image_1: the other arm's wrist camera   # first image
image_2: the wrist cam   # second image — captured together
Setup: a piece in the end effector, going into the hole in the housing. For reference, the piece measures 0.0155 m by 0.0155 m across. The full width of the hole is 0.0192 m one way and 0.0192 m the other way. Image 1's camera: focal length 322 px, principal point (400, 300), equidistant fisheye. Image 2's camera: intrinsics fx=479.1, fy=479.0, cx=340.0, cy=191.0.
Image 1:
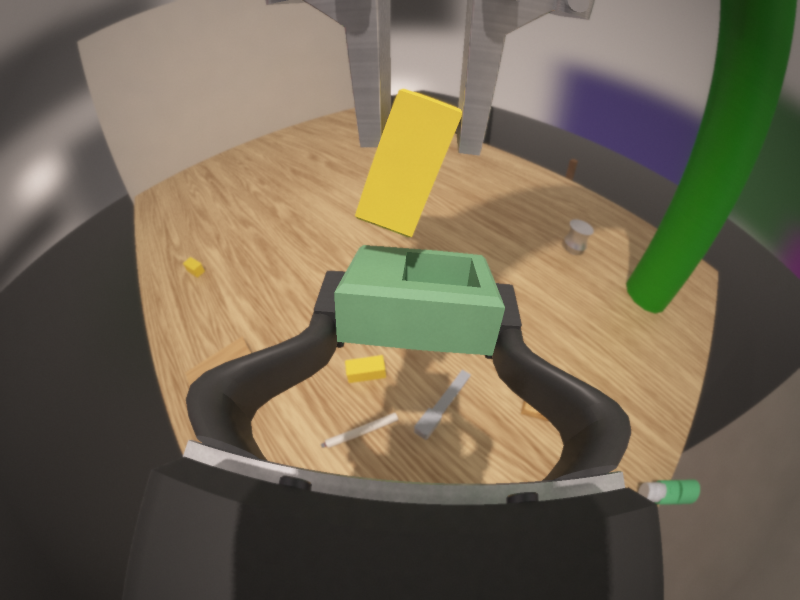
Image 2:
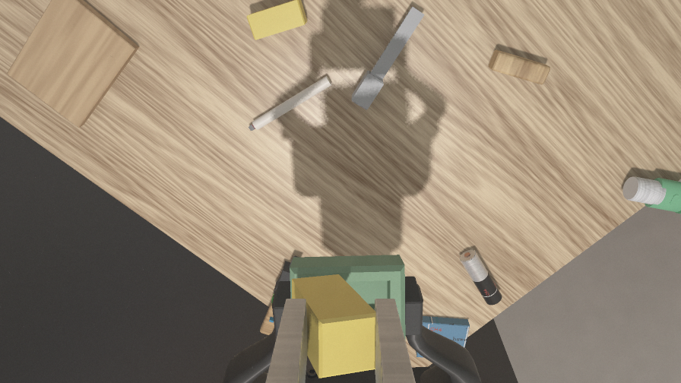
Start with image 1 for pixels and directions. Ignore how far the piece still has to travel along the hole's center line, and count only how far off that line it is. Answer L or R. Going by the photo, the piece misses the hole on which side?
L
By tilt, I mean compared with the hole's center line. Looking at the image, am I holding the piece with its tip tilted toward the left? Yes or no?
Yes
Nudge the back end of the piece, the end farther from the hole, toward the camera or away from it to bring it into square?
Away from it
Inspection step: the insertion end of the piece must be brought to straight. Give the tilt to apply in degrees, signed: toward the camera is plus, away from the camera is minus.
2°
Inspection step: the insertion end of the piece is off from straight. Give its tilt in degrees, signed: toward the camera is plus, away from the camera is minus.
-2°
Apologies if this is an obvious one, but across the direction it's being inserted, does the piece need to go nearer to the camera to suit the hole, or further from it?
nearer
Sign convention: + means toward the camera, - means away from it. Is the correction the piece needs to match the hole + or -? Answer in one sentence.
The correction is +.
